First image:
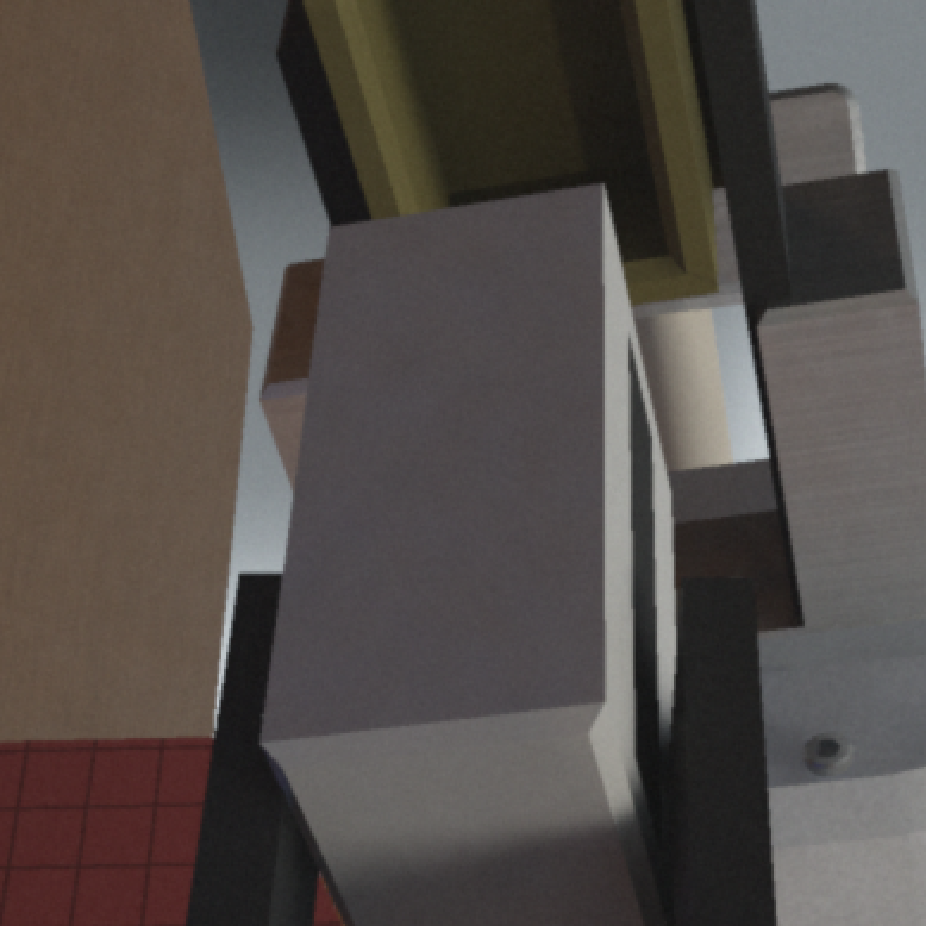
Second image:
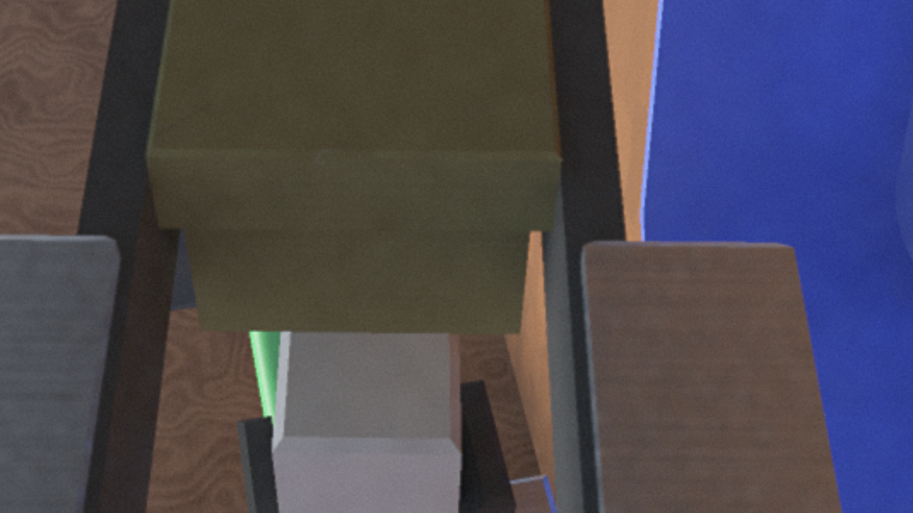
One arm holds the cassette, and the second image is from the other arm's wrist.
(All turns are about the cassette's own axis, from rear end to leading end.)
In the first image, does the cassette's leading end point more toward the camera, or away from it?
away

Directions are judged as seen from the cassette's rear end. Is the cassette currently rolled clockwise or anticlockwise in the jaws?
anticlockwise
